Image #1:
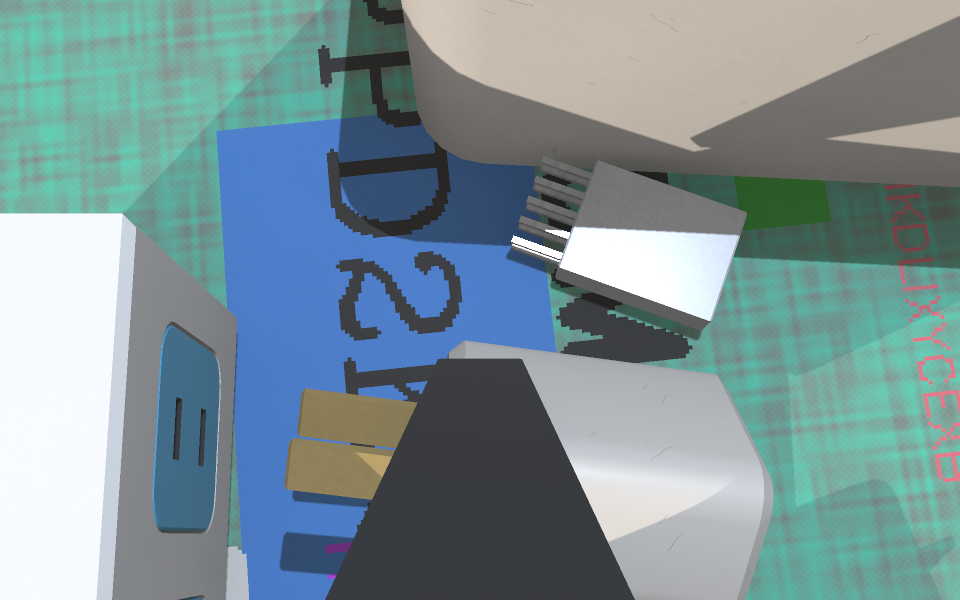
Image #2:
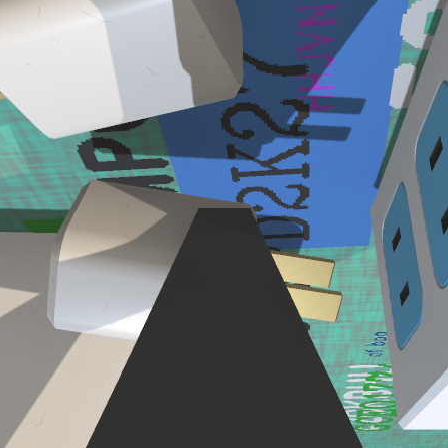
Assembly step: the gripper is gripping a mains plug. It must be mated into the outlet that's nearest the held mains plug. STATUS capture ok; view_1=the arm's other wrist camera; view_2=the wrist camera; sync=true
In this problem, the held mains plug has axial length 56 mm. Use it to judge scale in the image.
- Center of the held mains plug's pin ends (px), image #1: (293, 436)
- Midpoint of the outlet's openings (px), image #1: (190, 433)
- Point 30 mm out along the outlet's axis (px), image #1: (422, 433)
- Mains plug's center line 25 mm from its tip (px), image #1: (491, 461)
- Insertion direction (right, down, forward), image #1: [-1.00, 0.00, 0.00]
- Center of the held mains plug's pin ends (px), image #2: (336, 290)
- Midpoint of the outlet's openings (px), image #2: (400, 266)
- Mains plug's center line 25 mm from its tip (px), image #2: (217, 271)
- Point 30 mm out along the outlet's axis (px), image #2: (259, 266)
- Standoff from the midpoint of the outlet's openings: 14 mm
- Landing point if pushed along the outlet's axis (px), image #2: (404, 290)
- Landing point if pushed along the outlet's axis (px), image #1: (178, 436)

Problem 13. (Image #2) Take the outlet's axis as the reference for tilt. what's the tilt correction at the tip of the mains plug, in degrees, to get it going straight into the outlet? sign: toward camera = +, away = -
+3°

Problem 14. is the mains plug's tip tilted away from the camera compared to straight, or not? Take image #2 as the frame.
yes

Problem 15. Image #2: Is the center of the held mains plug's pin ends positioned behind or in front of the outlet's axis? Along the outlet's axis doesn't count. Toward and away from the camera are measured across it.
In front

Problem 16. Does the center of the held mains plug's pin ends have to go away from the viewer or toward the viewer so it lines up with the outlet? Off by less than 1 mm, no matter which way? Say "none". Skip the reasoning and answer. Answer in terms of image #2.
Away

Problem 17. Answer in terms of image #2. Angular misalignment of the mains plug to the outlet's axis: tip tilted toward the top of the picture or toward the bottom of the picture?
Down

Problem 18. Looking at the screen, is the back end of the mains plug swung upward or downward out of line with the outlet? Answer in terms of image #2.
upward

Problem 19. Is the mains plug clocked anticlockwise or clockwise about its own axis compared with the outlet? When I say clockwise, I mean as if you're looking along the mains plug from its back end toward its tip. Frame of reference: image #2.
Anticlockwise

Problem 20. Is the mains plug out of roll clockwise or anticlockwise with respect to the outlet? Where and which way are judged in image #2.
Anticlockwise

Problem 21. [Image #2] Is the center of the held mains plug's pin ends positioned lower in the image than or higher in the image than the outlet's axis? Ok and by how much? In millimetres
5 mm lower

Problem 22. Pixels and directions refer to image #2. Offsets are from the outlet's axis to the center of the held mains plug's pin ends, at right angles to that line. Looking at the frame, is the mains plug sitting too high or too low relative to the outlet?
Too low

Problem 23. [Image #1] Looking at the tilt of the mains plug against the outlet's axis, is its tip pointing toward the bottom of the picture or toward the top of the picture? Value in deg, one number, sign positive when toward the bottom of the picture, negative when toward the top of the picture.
-7

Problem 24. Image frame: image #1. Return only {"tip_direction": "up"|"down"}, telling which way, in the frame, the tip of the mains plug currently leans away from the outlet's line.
{"tip_direction": "up"}
